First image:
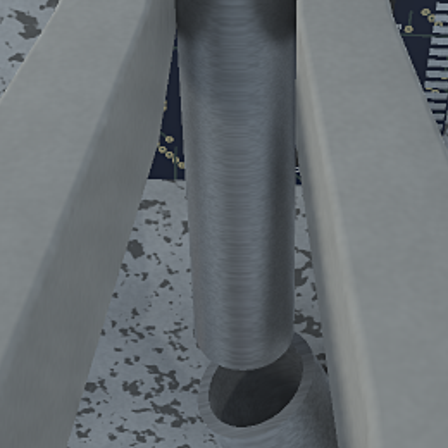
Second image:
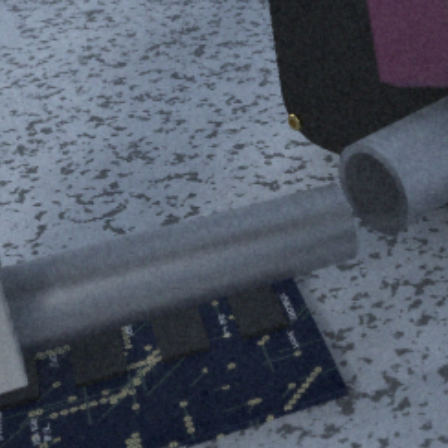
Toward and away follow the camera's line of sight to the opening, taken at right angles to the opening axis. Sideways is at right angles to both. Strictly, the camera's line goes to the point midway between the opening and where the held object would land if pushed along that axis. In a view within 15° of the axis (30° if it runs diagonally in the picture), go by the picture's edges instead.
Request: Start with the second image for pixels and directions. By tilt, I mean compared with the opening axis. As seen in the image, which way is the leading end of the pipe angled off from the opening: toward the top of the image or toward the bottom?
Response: bottom
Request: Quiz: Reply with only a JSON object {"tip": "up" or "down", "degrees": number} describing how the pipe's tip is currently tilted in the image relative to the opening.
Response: {"tip": "down", "degrees": 14}
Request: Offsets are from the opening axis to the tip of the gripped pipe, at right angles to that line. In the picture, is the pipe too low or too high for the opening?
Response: It's too low in the picture.
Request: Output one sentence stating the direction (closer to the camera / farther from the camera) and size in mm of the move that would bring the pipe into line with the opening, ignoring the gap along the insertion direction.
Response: Move it 3 mm closer to the camera.
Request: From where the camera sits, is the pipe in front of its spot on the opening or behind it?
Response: behind
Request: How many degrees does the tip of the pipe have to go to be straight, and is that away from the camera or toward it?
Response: 18°, away from the camera
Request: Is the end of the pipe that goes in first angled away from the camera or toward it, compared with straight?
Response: toward
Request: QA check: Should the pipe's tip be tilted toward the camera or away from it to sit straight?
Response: The tip should be tilted 18° away from the camera.
